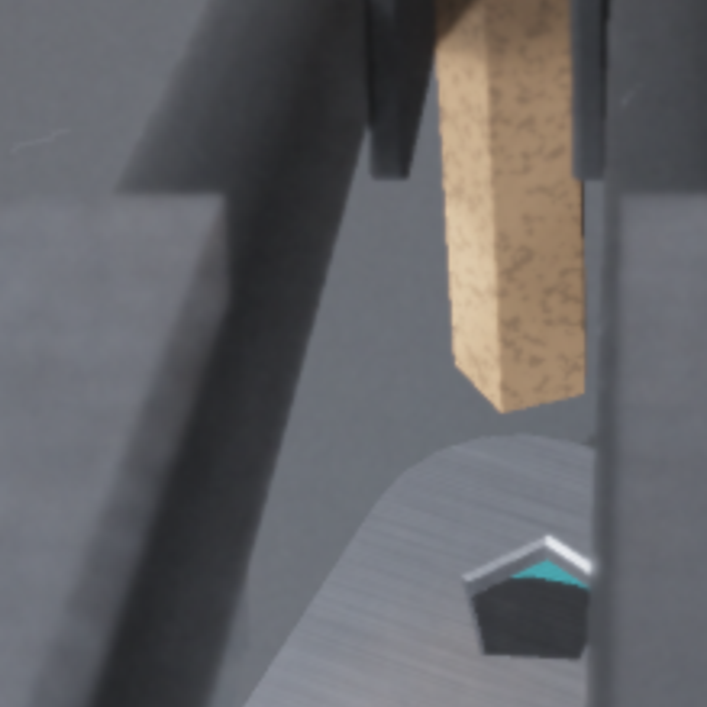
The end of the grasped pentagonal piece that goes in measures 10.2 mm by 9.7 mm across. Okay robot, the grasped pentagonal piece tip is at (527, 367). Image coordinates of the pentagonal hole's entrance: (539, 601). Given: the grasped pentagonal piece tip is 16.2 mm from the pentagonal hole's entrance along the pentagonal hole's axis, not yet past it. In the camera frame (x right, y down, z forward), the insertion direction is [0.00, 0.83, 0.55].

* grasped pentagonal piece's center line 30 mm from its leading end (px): (515, 46)
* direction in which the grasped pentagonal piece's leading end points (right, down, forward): [0.00, 0.83, 0.55]
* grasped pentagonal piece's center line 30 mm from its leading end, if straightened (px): (515, 46)
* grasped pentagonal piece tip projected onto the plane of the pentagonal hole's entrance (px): (532, 517)
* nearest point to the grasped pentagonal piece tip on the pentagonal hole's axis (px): (533, 450)
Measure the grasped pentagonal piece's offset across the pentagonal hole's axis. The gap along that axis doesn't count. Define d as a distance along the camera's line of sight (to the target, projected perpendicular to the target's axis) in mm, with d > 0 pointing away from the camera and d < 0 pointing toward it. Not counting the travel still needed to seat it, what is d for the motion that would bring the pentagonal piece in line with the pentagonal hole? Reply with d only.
-8.3
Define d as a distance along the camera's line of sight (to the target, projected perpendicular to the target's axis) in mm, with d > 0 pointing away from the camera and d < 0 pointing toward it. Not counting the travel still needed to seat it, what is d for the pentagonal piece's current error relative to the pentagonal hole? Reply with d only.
8.3
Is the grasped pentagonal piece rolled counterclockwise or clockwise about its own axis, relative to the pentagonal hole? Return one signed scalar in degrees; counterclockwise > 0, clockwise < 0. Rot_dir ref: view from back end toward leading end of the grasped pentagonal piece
+22
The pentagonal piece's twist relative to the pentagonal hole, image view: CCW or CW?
CCW
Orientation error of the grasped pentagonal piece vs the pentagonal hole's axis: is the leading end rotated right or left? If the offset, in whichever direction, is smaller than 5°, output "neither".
neither
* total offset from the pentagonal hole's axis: 8.3 mm
